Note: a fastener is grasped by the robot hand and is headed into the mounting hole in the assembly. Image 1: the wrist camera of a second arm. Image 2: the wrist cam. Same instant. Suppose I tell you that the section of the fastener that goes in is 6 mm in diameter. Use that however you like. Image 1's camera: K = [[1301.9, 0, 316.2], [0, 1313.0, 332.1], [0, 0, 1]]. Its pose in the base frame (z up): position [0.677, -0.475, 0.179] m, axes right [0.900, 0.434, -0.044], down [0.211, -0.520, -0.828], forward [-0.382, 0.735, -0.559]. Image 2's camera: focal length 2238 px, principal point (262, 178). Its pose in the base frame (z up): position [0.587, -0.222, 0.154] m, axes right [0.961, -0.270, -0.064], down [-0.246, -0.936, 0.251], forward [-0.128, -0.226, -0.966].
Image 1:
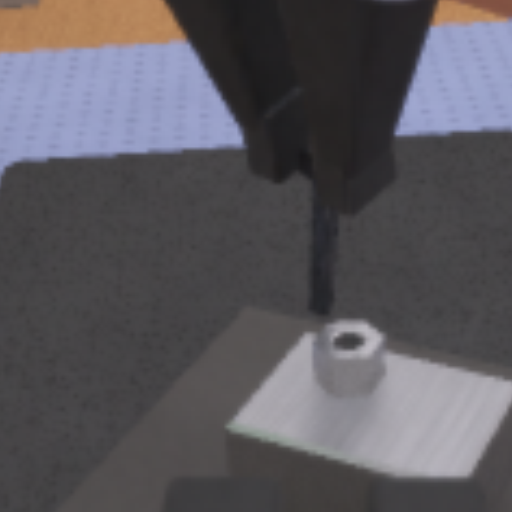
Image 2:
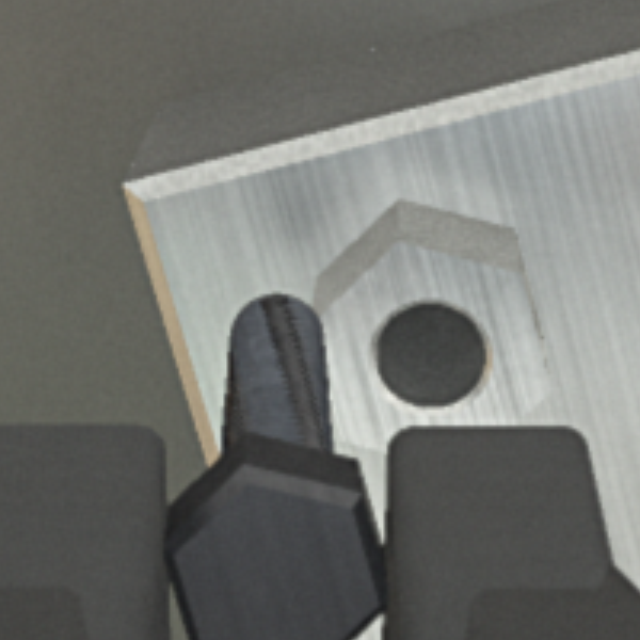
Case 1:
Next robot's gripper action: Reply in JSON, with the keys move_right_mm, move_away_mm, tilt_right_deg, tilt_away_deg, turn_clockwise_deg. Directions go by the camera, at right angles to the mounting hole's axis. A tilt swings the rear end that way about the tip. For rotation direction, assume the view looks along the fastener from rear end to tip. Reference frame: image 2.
{"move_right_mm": 9.5, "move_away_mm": 1.6, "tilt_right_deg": -3, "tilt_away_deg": 3, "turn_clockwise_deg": 0}
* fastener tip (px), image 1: (321, 308)
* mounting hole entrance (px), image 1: (348, 339)
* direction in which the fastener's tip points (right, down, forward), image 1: [-0.03, 0.82, 0.57]
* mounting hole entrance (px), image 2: (430, 358)
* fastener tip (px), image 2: (277, 338)
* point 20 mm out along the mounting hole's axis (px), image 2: (433, 481)
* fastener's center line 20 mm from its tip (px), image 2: (277, 445)
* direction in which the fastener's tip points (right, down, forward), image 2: [0.01, -0.21, 0.98]
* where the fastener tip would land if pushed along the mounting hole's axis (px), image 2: (279, 322)
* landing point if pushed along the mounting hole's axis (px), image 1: (322, 320)
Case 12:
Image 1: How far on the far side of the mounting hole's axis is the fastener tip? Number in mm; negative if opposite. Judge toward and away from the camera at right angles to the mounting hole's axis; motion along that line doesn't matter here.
8
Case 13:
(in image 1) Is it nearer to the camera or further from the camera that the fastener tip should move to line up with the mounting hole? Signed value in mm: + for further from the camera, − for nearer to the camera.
-8
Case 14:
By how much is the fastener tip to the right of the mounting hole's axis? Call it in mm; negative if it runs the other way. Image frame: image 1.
-6
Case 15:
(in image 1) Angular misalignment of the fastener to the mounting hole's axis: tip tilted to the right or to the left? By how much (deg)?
left, 4°
